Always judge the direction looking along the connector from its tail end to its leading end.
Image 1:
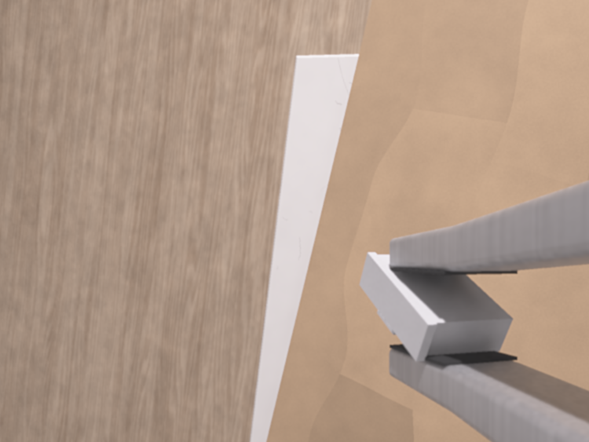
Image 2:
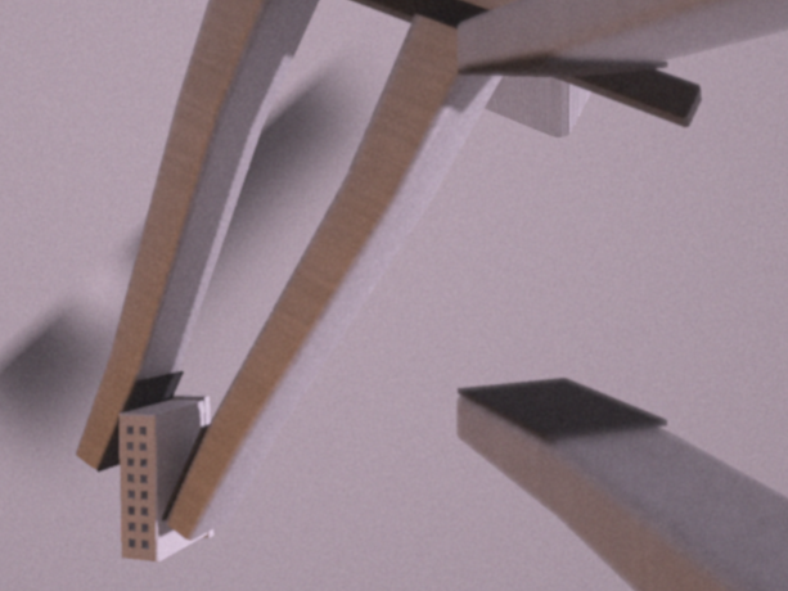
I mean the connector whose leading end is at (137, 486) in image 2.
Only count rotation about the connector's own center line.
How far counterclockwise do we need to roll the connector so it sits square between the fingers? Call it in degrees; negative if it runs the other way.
29
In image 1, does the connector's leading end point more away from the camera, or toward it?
away
